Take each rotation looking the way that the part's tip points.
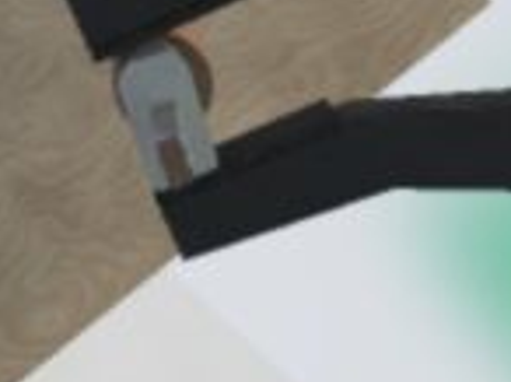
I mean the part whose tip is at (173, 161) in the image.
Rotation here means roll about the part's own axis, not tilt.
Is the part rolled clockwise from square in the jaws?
no
